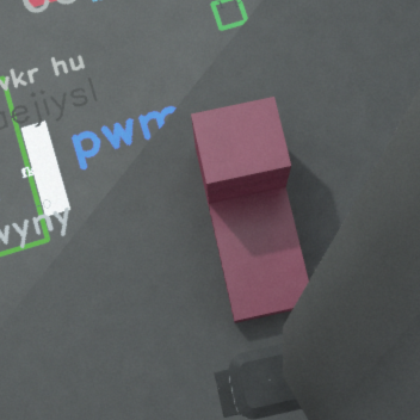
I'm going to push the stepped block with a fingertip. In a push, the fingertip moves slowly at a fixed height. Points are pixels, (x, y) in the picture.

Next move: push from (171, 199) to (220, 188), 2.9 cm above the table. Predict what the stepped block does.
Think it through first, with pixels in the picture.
In the picture, it goes mostly right.
The center of mass is at (246, 185).
The push's line passes through the center of mass.
Pushing right, through the center of mass, slides it with almost no turn.
Answer: It slides along with almost no turn.
